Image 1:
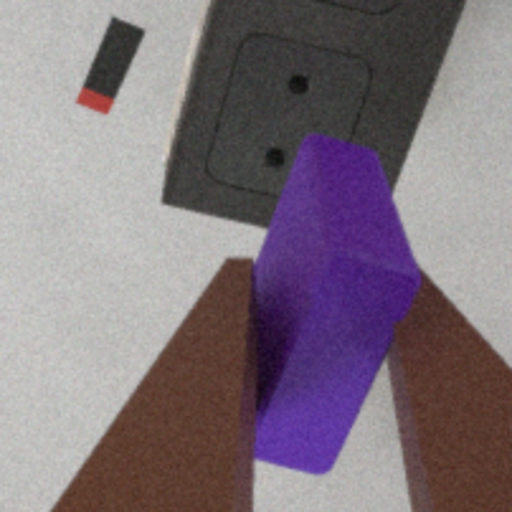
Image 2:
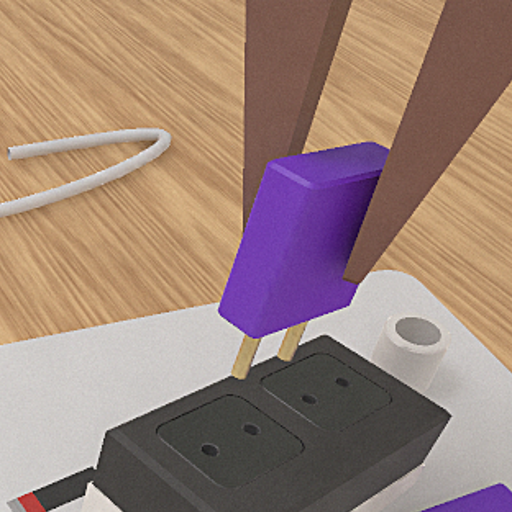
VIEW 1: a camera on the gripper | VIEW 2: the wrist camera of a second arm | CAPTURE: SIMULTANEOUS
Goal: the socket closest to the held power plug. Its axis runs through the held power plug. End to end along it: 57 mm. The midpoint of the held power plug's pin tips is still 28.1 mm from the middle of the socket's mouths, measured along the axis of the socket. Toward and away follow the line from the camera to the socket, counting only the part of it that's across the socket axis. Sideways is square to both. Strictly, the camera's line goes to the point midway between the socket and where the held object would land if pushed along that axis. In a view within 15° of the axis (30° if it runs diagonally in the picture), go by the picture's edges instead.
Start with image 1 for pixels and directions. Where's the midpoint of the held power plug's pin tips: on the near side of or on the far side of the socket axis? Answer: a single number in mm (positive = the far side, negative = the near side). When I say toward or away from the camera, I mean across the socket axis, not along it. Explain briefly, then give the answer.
Image 1: tip at (299, 186), socket at (287, 122)
Image 2: tip at (261, 366), socket at (231, 438)
Let g be the gap along the axis, d the offset away from image 1's camera, and s the offset to the right in image 1
s ≈ 0.5 mm
In image 1 it looks 13.3 mm out along the axis: 0.4 g + 0.91 d = 13.3
In image 2 it looks 21.3 mm out along the axis: 0.8 g - 0.59 d - 0.03 s = 21.3
Solving: g = 28.3 mm, d = 2.2 mm
So: 2.2
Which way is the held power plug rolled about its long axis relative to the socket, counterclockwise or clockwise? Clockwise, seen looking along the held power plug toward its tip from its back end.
Clockwise
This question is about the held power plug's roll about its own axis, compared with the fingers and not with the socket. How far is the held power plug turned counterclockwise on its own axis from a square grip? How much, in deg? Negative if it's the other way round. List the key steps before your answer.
Across its tip, its midline runs from (289, 183) to (309, 189)
Square in the fingers, that would run from (289, 187) to (309, 185)
So it's rolled about 23° clockwise
So: -23
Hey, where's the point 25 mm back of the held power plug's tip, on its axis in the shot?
(310, 252)
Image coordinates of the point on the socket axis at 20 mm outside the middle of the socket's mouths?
(293, 160)
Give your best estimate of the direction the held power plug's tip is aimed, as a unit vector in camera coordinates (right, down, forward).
[0.02, -0.38, 0.92]
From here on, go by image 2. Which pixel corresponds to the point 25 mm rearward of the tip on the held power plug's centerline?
(294, 286)
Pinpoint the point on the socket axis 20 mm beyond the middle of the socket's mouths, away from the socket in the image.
(252, 385)
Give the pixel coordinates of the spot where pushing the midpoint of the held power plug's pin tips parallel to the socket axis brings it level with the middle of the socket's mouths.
(230, 443)
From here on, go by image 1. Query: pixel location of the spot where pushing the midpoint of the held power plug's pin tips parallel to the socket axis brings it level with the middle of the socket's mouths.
(290, 130)
